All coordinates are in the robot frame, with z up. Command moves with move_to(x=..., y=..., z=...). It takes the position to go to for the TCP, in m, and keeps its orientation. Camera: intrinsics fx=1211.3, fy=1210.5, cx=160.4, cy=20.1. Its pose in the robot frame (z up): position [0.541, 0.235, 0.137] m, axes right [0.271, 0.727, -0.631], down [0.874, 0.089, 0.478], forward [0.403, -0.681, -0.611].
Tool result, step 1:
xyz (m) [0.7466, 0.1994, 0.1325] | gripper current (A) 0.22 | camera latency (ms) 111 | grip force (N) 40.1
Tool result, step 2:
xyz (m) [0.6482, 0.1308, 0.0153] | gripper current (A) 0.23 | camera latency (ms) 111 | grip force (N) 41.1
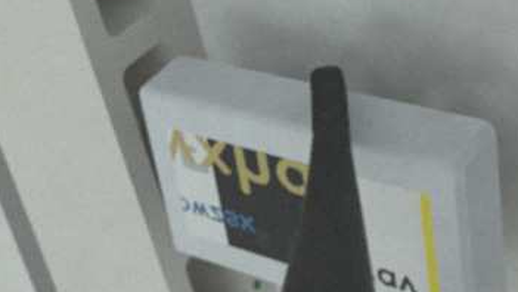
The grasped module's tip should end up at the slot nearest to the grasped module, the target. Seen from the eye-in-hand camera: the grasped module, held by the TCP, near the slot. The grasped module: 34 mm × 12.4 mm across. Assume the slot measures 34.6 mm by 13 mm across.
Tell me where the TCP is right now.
[0.6482, 0.1308, 0.0153]

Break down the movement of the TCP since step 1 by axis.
[-0.0984, -0.0686, -0.1172]

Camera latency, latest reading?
111 ms
